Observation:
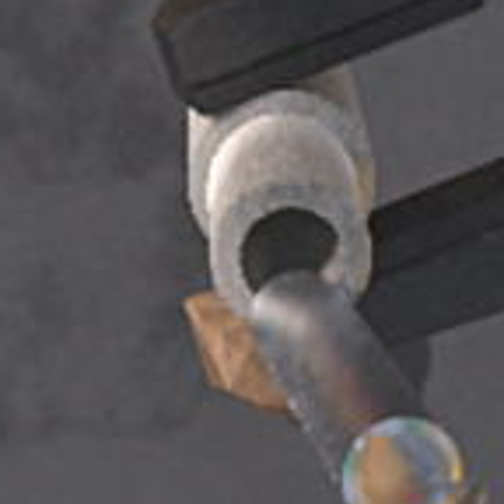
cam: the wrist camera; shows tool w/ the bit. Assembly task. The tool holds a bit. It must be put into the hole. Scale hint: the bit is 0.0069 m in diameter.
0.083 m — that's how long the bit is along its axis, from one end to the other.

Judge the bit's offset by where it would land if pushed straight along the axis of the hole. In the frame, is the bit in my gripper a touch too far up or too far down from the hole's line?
down
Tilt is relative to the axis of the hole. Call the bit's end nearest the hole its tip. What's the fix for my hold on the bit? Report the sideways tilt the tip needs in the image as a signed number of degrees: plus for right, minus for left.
7°
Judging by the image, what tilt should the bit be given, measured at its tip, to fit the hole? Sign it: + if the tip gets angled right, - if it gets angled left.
7°
